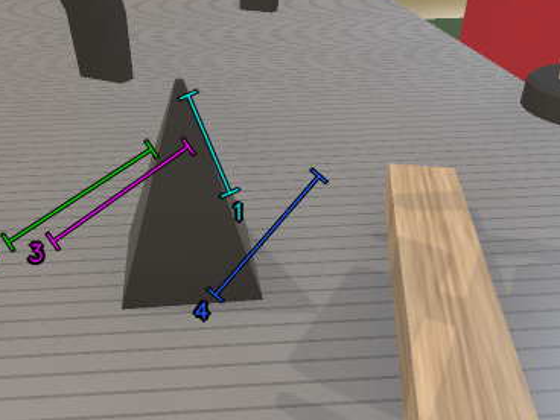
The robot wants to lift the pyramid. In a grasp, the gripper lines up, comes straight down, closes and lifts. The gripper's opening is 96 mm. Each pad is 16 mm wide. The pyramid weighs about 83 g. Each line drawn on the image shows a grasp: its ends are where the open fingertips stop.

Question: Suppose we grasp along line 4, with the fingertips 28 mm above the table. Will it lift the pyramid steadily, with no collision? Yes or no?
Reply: No
